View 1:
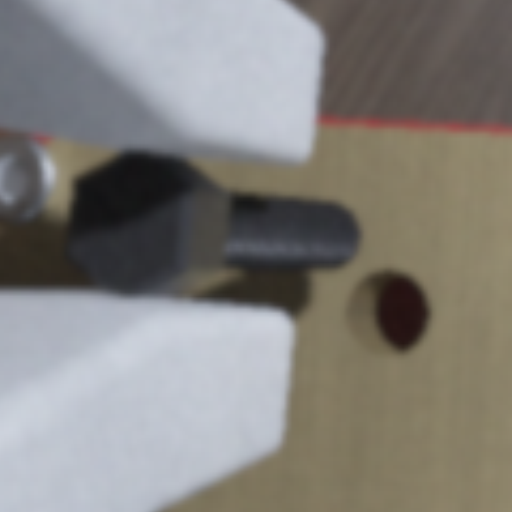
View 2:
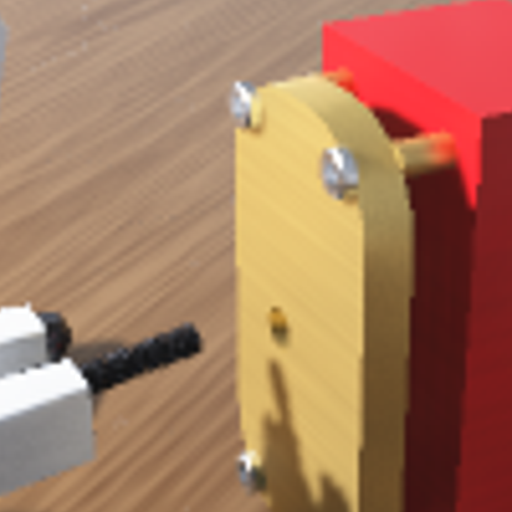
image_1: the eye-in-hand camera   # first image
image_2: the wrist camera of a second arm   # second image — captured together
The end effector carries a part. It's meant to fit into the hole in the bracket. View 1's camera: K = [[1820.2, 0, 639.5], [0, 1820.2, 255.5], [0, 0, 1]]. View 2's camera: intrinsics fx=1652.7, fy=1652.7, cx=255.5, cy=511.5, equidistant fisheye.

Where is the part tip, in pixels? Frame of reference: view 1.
(330, 235)
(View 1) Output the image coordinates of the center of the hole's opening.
(388, 312)
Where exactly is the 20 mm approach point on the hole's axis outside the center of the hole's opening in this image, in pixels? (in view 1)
(299, 314)
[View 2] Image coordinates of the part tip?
(195, 338)
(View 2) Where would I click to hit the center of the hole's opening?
(279, 329)
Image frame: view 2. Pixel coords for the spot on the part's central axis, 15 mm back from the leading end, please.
(102, 374)
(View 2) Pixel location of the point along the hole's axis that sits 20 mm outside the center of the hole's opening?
(153, 361)
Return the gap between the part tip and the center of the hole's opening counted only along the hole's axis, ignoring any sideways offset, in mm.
11.0 mm
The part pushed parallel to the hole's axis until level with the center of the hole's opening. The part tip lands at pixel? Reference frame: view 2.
(263, 320)
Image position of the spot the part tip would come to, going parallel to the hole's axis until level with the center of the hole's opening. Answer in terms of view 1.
(377, 241)
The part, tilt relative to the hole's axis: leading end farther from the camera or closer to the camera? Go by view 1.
Closer
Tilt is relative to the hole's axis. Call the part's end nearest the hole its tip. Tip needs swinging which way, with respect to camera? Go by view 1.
Away from the camera.
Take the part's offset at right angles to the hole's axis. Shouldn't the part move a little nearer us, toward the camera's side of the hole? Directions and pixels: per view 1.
Yes
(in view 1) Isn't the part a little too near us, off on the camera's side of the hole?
No
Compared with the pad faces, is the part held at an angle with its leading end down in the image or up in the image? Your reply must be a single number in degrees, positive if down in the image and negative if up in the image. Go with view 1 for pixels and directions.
-1
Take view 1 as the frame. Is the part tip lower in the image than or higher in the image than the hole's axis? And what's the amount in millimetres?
Higher, 5.4 mm
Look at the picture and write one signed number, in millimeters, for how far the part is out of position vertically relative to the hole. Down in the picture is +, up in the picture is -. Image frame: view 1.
-5.4 mm
